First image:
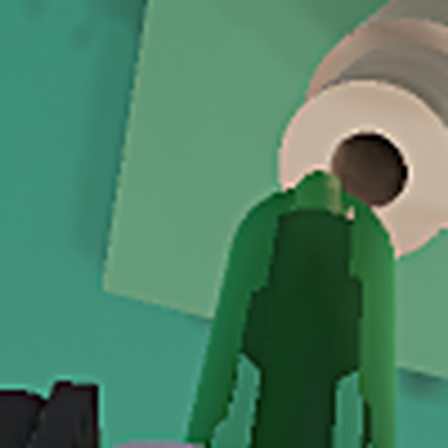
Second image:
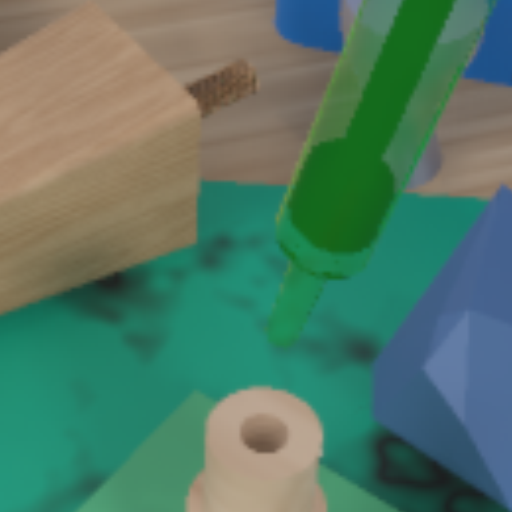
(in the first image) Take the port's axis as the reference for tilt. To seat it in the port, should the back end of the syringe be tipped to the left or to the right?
left
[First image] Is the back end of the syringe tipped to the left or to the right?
right
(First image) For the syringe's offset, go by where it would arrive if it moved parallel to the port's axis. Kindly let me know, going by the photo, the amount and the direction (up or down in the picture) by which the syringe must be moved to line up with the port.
Down, 2.1 mm
